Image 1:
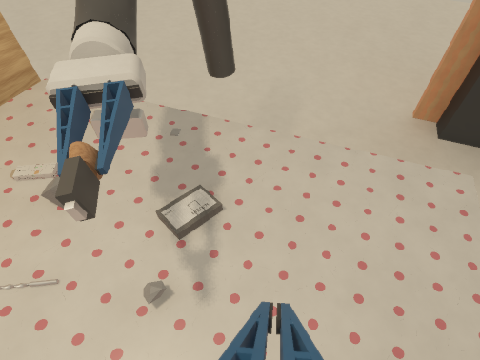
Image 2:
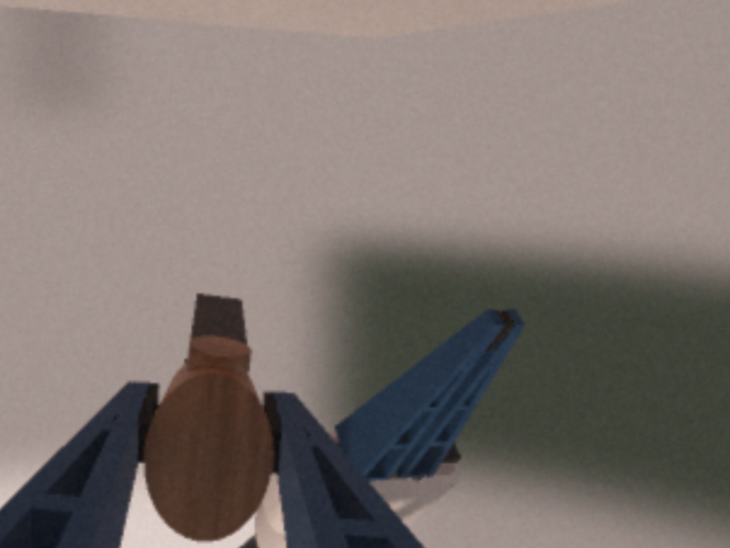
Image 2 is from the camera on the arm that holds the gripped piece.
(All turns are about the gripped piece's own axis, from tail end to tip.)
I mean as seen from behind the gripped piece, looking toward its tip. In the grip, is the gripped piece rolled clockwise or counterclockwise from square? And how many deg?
clockwise, 4°

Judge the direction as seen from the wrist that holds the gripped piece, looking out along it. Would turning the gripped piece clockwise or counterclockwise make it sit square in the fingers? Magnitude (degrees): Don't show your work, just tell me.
counterclockwise, 4°
